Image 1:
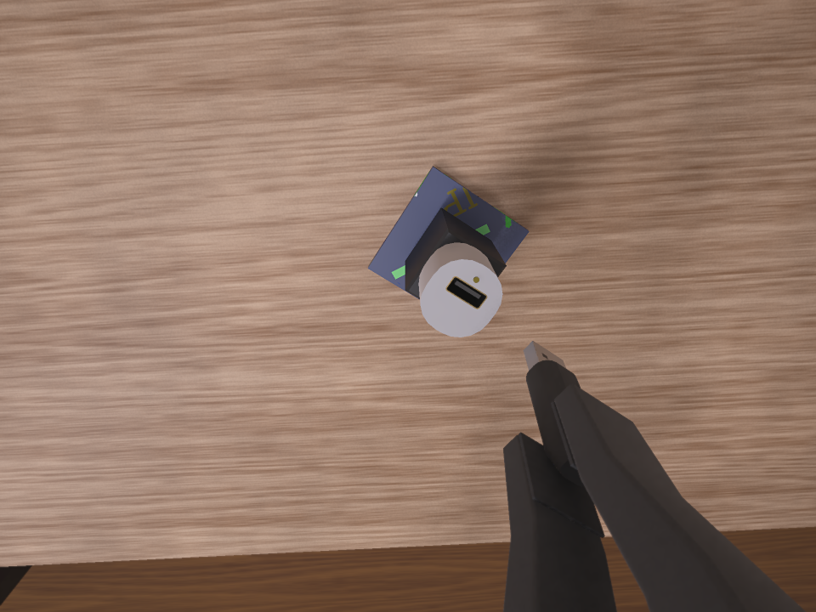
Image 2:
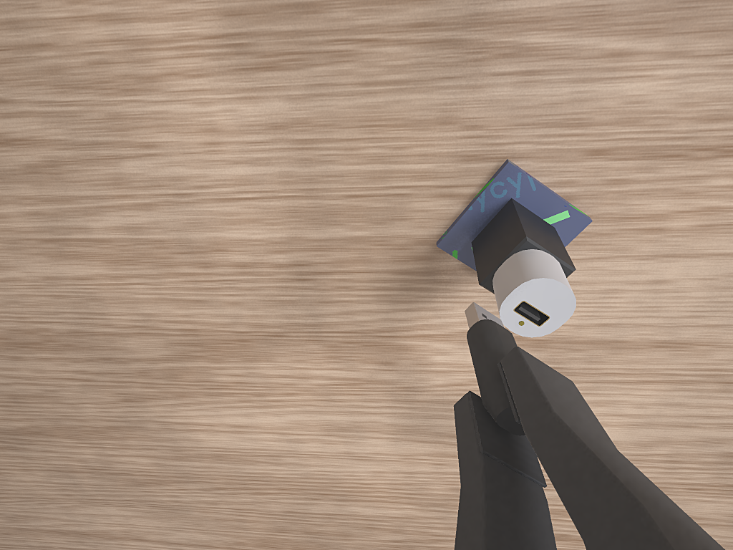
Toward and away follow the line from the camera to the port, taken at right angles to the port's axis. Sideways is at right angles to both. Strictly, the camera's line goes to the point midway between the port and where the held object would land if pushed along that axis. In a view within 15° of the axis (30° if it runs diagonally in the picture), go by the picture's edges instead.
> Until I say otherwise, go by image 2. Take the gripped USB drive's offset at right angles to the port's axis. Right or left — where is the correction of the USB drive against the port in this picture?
Right
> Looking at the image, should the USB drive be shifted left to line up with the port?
No
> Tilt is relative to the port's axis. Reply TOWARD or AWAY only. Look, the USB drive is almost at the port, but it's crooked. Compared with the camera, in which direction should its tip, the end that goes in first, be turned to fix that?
TOWARD
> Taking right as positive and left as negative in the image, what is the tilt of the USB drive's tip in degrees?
-4.6°
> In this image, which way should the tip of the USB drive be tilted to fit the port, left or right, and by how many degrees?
Right, 4.6 degrees
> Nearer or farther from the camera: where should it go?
farther
